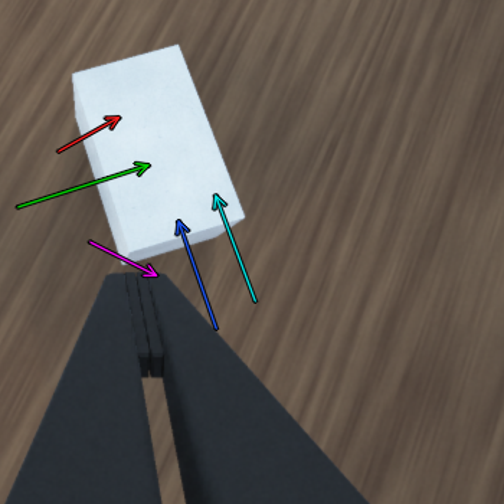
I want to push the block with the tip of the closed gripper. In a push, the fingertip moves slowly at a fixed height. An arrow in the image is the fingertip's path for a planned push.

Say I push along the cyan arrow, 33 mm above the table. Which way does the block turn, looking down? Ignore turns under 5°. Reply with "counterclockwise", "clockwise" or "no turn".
counterclockwise
